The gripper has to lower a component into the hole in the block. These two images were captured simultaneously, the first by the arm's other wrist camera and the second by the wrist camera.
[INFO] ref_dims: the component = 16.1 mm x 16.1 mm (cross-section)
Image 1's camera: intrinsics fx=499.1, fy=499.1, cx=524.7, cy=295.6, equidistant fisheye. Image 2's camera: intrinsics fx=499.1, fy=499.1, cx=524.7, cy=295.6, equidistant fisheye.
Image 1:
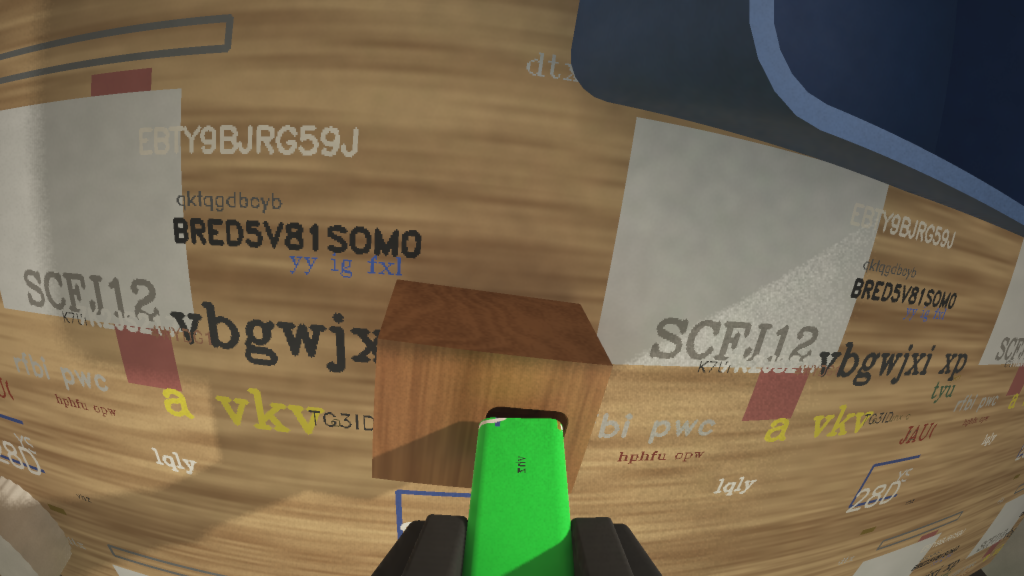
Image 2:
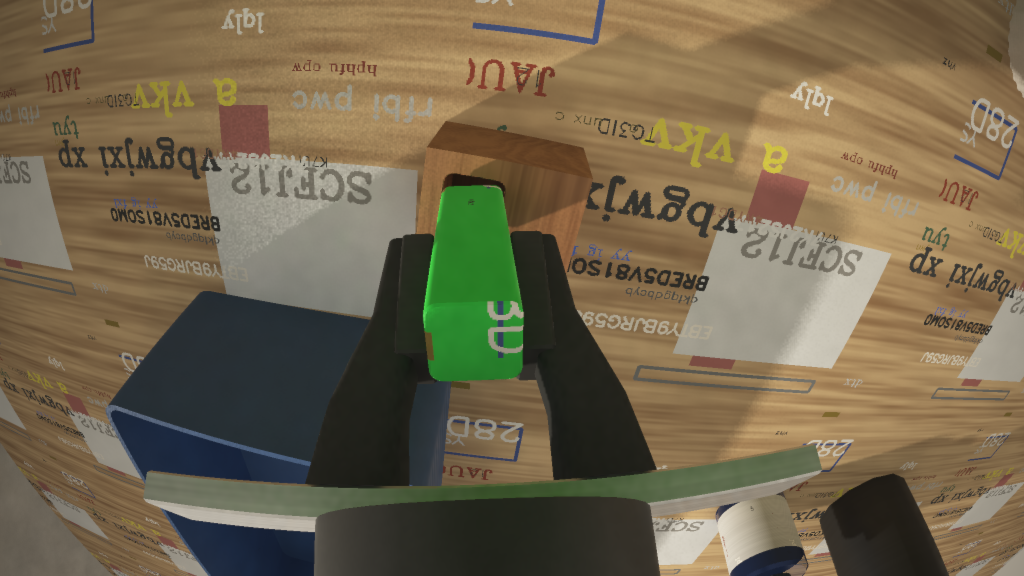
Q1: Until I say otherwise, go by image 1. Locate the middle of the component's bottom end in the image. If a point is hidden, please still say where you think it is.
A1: [520, 447]
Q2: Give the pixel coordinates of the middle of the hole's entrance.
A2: [521, 442]
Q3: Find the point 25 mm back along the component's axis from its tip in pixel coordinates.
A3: [518, 548]
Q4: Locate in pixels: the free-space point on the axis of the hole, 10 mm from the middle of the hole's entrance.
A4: [527, 475]
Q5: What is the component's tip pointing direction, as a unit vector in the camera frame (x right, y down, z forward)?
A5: [0.00, -0.43, 0.90]
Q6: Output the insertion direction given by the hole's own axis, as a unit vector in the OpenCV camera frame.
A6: [-0.12, -0.39, 0.91]
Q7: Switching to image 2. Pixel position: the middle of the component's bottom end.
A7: [472, 213]
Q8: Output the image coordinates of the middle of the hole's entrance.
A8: [471, 205]
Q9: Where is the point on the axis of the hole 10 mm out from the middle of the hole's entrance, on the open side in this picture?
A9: [466, 220]
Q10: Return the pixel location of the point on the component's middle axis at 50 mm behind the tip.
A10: [473, 314]
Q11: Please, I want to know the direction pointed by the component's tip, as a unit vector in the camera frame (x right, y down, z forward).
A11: [-0.10, -0.51, 0.85]
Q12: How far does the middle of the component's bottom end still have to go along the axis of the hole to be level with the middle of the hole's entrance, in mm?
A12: 2.9 mm
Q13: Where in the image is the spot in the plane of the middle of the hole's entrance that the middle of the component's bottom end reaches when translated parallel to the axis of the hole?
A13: [473, 209]
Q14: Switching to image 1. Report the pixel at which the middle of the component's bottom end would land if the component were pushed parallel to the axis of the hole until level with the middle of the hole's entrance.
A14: [518, 438]
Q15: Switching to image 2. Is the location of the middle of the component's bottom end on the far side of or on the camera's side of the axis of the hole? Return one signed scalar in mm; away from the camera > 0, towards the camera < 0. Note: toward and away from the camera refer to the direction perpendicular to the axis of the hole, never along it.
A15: 0.9
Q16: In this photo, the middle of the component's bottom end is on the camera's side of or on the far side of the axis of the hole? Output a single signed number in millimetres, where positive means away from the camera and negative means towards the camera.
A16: 0.9
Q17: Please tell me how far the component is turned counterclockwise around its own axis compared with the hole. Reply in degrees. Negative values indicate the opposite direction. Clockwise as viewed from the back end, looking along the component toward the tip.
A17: 10
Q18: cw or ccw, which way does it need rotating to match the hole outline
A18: cw
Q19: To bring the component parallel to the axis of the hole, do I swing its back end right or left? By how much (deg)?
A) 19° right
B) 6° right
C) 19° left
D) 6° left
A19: D
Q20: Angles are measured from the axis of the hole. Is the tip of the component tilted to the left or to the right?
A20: The tip is tilted to the left.
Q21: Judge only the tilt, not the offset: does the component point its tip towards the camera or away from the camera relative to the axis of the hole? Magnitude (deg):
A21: away, 4°
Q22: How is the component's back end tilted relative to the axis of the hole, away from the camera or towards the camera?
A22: towards
